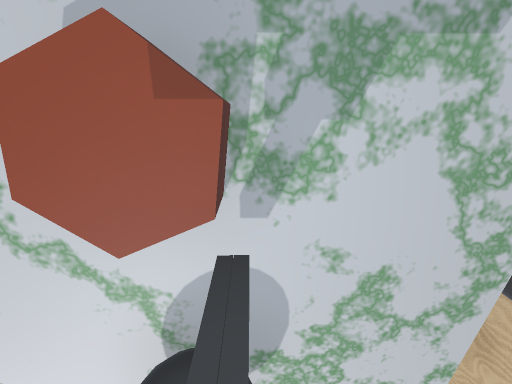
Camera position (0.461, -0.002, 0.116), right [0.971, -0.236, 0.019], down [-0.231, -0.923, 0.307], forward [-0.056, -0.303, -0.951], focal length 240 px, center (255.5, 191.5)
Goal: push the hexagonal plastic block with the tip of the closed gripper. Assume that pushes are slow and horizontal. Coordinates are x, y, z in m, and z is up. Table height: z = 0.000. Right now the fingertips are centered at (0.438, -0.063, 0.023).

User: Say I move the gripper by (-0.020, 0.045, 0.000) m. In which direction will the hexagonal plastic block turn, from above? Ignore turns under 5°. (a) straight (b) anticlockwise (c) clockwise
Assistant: a
